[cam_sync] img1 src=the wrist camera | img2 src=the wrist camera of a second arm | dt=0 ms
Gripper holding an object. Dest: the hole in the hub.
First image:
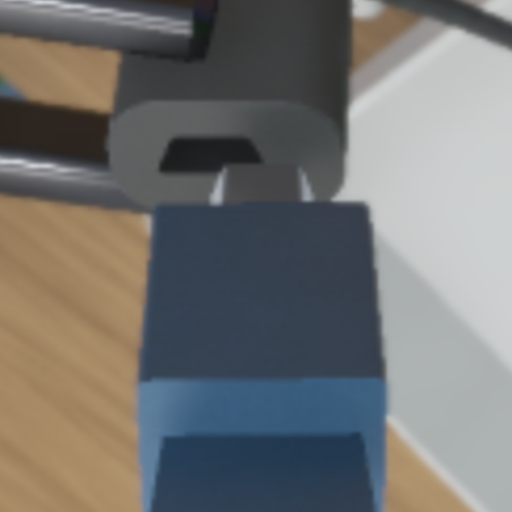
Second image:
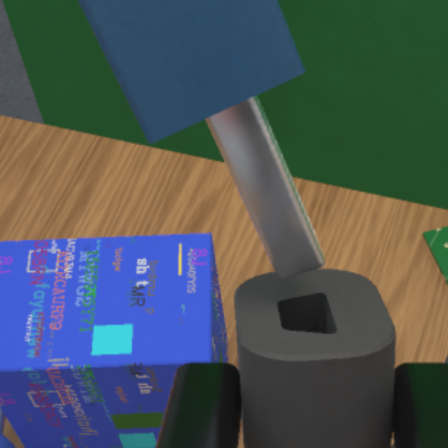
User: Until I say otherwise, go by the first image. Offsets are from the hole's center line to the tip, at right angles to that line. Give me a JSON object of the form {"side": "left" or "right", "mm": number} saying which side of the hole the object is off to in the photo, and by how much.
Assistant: {"side": "right", "mm": 5.2}
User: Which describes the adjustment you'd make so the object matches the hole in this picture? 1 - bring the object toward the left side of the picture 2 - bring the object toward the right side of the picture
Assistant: 1
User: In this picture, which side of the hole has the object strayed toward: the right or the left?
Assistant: It has strayed toward the right.
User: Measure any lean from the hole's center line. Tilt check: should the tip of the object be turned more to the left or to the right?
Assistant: right
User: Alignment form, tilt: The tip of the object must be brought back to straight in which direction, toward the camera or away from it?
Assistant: The tip must be brought back 21.9° toward the camera.
